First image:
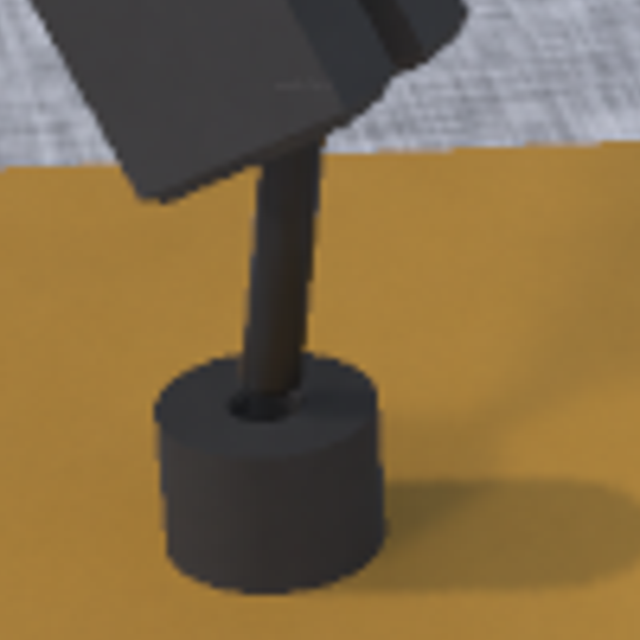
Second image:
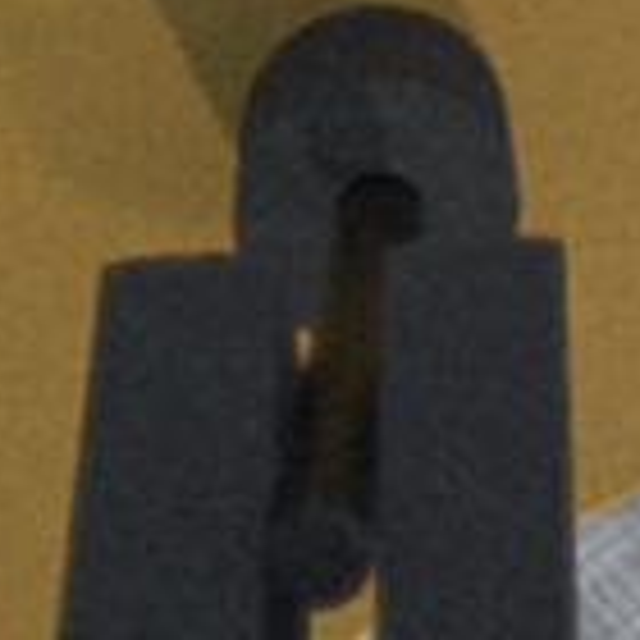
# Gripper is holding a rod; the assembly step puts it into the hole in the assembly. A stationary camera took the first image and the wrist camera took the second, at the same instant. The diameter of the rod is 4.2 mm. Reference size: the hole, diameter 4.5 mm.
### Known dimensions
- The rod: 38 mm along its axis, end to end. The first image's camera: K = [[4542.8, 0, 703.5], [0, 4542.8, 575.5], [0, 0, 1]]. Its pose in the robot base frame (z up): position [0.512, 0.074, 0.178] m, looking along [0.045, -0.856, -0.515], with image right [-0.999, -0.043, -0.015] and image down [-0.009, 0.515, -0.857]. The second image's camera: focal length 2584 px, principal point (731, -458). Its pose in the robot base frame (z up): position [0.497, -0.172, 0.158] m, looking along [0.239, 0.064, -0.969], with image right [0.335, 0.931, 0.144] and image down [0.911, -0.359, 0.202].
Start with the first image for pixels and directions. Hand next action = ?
Tilt the rod's rear end 8° to the left, pivoting on its leading end. Then push it straight in.
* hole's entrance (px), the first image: (266, 403)
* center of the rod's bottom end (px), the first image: (270, 385)
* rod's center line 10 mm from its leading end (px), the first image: (282, 252)
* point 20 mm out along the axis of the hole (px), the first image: (246, 133)
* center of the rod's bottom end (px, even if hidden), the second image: (379, 218)
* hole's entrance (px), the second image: (377, 214)
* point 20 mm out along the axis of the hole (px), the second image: (382, 415)
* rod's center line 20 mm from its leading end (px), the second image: (352, 371)
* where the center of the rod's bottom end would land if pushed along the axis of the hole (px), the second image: (379, 205)
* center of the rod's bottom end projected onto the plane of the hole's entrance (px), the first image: (272, 405)
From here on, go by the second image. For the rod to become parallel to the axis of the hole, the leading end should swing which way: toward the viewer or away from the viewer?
toward
